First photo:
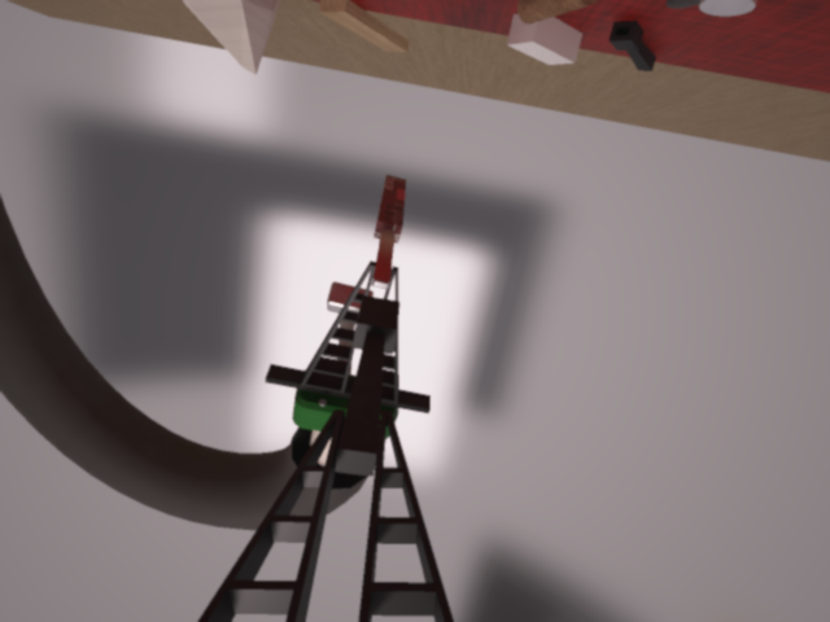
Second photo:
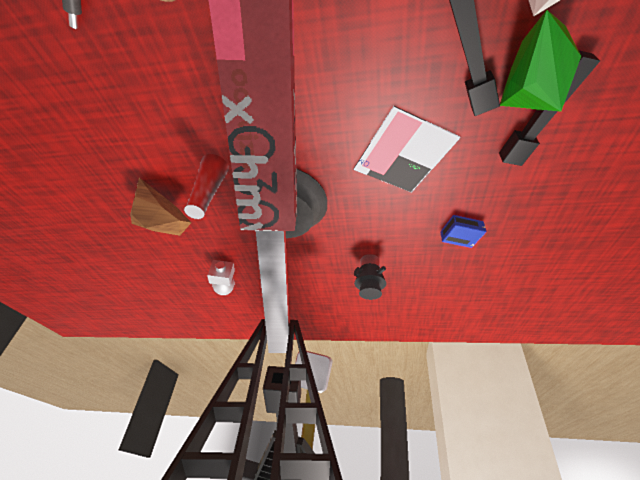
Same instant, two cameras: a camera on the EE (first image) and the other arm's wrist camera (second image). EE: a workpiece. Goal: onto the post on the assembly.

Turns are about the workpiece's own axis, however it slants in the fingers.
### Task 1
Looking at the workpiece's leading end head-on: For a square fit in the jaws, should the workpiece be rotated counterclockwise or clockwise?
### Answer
Clockwise
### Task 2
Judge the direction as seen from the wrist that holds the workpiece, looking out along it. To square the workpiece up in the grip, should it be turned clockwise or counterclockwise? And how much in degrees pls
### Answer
9 deg counterclockwise
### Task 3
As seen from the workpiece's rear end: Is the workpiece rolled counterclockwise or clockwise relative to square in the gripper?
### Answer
Clockwise
